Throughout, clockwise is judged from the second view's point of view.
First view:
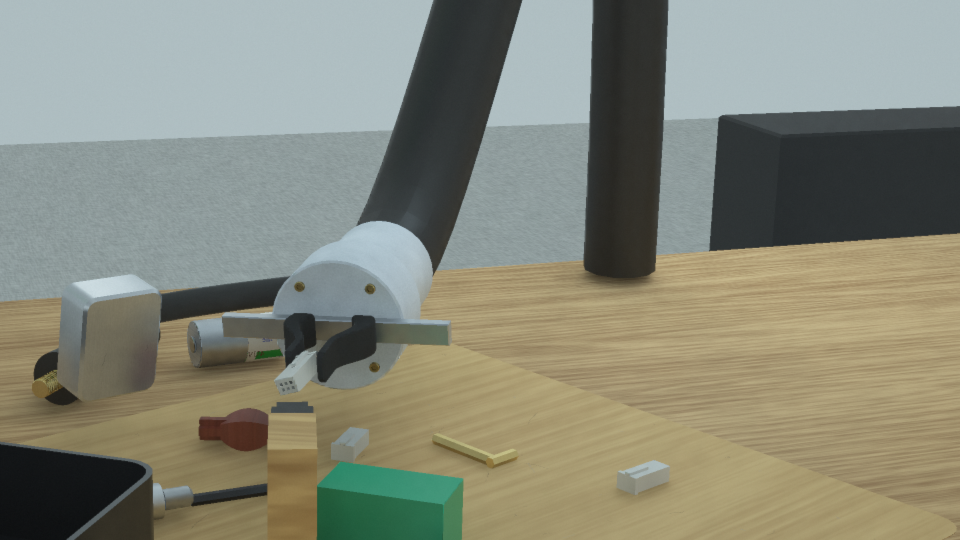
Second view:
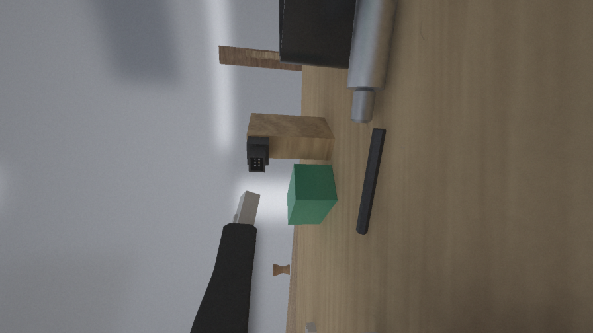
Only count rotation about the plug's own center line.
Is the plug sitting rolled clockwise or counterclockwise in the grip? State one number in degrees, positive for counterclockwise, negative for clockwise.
-19
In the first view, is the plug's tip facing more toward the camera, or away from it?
Toward
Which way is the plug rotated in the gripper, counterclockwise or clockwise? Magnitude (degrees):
Clockwise, 19°
